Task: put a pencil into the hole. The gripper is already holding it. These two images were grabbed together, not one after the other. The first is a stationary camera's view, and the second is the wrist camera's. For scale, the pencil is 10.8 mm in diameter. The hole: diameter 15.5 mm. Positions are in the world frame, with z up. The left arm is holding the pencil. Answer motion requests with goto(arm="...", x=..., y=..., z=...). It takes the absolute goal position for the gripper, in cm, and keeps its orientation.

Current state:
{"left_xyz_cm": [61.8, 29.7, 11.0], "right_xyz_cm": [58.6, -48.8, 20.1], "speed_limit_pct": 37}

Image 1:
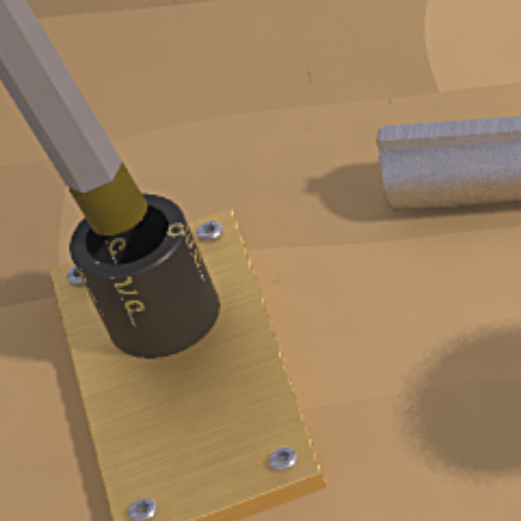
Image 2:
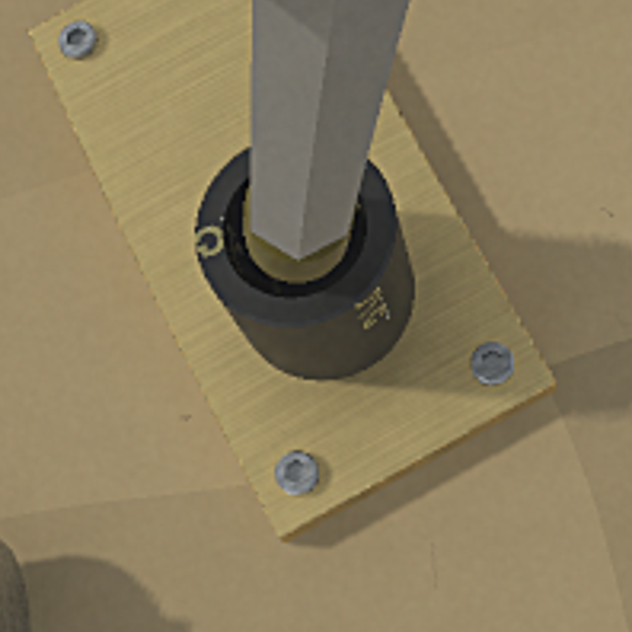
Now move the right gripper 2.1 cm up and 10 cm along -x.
goto(arm="right", x=48.6, y=-48.8, z=22.2)
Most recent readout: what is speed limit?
37%
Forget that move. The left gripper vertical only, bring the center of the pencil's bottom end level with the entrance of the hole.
goto(arm="left", x=61.8, y=29.7, z=10.8)
